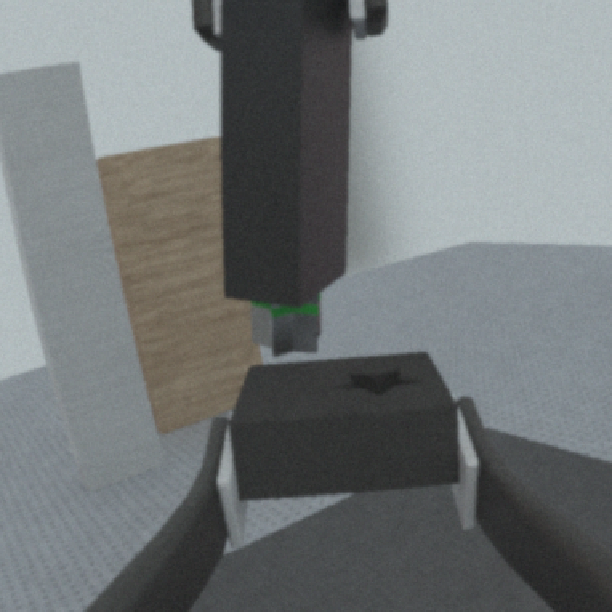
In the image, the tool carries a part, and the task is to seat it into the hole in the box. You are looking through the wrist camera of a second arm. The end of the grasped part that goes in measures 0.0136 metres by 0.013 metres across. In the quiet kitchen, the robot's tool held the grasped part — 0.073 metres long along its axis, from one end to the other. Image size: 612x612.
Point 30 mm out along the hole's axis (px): (366, 232)
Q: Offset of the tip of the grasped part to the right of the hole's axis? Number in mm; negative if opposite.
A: -16.5
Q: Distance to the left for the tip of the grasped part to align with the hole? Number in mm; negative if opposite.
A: -16.5
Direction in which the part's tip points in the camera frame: [-0.02, 0.93, 0.38]
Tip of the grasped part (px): (288, 344)
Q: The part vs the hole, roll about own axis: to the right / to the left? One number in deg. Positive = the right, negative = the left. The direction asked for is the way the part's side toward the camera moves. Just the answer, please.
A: -22
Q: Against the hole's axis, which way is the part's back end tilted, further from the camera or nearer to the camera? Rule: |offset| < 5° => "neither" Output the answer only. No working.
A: Nearer
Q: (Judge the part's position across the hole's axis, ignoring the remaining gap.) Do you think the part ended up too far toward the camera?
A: Yes
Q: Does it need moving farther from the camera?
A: Yes.
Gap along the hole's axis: 10.6 mm
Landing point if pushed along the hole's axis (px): (294, 397)
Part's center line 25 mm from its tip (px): (288, 214)
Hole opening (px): (376, 380)
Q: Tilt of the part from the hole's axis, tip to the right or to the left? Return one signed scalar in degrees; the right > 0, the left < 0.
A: -5
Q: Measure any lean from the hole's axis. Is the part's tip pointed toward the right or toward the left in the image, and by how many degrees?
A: Toward the left, 5°
